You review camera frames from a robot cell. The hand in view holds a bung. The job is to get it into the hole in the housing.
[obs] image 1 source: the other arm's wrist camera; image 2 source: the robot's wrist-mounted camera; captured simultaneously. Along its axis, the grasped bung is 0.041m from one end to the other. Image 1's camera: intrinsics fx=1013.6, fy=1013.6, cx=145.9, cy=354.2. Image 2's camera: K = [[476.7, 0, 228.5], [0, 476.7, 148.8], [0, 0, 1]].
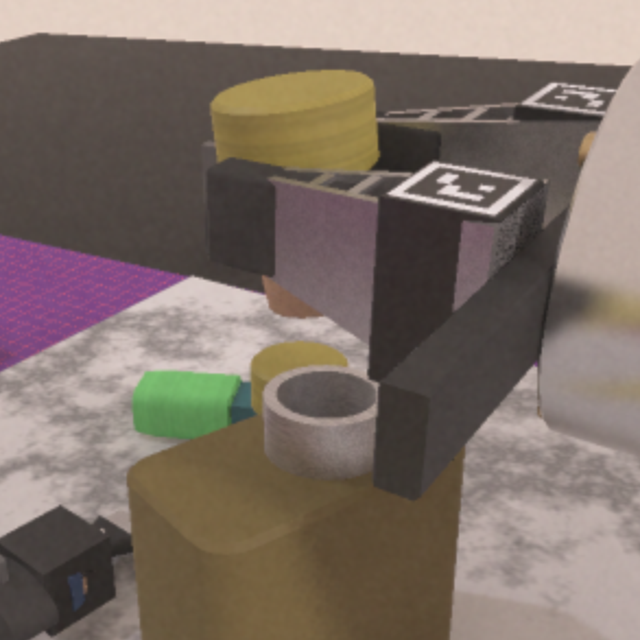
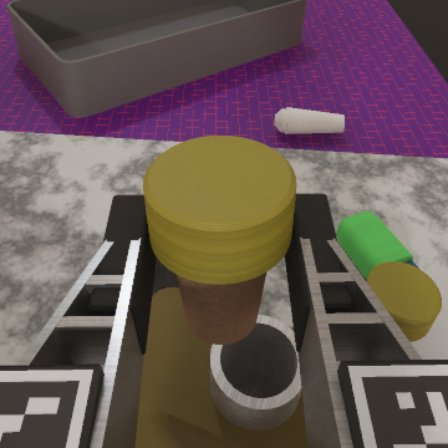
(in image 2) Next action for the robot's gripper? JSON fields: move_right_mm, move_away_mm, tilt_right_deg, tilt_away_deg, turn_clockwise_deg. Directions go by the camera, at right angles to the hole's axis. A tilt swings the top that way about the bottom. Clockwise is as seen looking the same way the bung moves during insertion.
{"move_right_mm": 10.5, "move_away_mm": 4.3, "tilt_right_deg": 3, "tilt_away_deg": -5, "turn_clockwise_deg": 0}
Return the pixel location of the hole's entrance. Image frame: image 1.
(326, 393)
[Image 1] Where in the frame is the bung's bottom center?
(311, 300)
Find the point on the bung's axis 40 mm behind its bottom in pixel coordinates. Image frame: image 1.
(290, 91)
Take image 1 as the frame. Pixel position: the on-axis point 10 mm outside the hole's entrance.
(326, 351)
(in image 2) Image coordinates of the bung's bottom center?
(222, 312)
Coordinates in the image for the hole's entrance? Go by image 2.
(258, 358)
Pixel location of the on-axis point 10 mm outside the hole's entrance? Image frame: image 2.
(261, 338)
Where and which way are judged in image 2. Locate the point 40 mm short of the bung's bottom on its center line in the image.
(219, 176)
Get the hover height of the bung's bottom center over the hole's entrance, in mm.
26.3 mm
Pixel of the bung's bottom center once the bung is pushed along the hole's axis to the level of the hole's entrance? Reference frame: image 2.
(218, 368)
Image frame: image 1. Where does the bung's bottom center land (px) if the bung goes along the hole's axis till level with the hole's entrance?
(311, 419)
